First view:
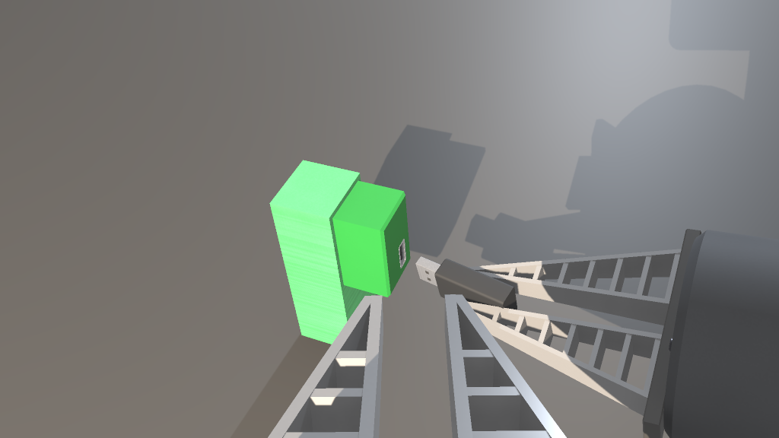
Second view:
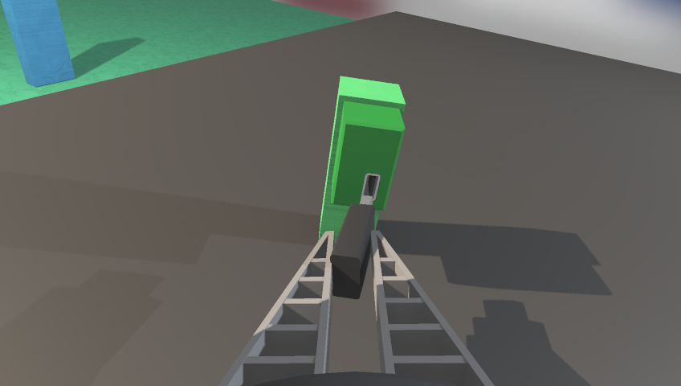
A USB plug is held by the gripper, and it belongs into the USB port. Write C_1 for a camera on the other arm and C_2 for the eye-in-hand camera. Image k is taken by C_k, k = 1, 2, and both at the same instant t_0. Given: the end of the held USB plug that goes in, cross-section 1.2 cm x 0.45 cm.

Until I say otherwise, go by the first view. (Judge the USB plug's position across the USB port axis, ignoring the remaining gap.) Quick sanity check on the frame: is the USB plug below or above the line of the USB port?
Below
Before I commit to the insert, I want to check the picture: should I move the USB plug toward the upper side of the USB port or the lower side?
Move it toward the upper side in the picture.
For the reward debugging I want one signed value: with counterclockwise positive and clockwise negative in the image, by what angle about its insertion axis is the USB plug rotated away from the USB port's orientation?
10°
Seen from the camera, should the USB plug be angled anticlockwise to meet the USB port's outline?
No
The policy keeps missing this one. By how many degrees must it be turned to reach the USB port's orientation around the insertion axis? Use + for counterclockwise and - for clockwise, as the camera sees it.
-10°
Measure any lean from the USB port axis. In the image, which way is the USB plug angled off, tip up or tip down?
Tip up
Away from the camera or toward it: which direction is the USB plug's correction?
Toward the camera.
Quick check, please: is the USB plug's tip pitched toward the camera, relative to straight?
No
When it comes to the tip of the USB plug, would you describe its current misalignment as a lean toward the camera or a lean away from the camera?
Away
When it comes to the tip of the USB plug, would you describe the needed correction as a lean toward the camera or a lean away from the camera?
Toward
